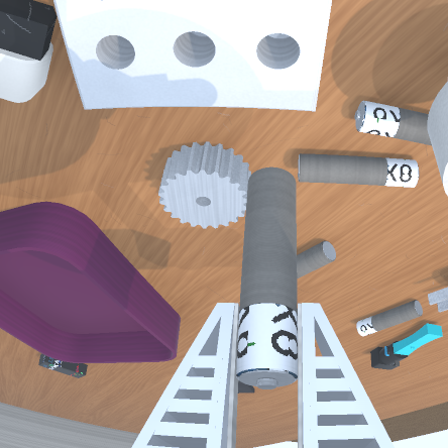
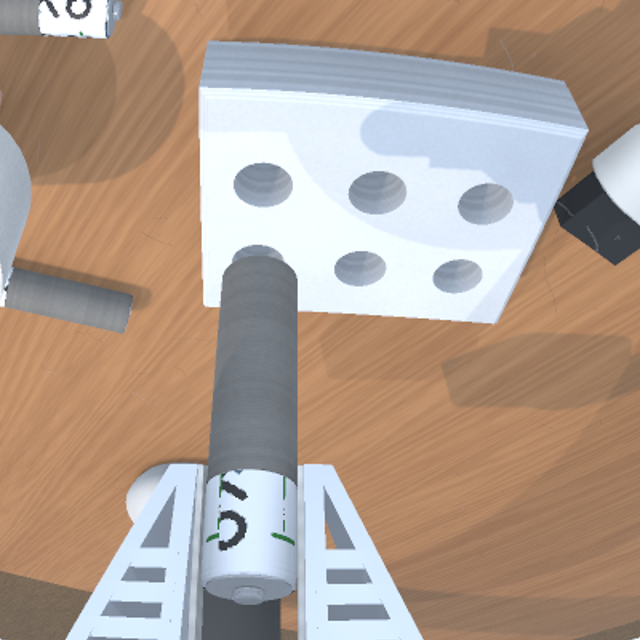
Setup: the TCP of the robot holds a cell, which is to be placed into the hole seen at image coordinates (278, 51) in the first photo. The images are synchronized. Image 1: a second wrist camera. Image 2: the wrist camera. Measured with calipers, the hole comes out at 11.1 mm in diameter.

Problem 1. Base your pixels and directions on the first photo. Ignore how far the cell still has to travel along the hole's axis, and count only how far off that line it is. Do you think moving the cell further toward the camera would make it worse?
No
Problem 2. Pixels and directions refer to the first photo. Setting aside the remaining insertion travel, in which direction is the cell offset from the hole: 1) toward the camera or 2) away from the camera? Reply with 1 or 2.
2
